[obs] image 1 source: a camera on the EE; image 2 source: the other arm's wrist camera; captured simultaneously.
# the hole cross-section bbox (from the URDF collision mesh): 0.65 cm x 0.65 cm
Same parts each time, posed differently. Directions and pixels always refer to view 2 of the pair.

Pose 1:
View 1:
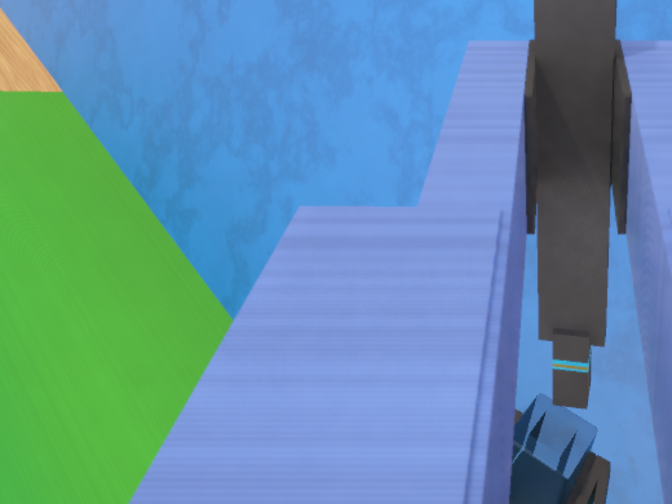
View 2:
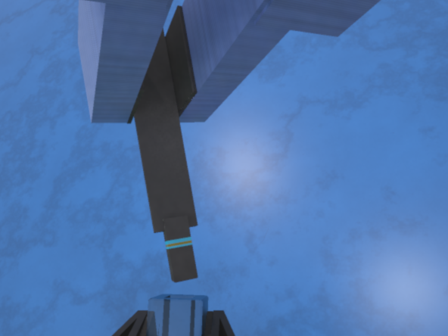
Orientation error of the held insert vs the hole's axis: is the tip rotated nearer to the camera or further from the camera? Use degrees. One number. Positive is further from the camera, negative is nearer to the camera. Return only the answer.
3
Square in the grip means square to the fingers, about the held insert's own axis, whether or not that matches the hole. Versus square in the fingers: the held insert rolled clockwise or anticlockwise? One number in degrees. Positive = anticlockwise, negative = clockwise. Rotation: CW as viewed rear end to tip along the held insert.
-8
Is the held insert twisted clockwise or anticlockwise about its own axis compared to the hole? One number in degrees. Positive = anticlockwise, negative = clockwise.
20
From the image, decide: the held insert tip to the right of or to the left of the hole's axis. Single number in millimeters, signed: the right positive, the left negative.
0.9
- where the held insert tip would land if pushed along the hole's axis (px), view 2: (183, 294)
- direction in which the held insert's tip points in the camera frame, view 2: [0.18, 0.98, -0.03]

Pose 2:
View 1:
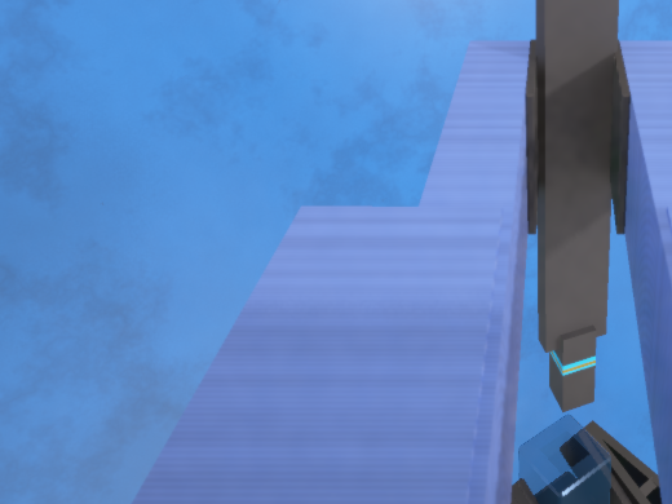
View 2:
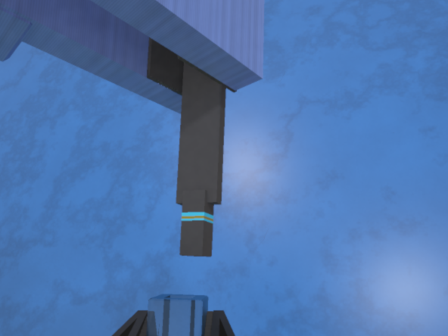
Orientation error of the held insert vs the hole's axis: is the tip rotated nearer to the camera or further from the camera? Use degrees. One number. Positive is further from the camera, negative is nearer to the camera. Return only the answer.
0
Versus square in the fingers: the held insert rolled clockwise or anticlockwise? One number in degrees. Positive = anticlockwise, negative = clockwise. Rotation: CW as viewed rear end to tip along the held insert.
23
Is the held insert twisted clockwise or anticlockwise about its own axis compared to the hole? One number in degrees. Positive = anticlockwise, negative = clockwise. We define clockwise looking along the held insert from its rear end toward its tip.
-16
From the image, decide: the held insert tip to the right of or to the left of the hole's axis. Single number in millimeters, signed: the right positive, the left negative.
3.4
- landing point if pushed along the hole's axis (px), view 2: (194, 296)
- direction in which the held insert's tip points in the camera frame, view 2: [-0.04, 0.99, -0.12]
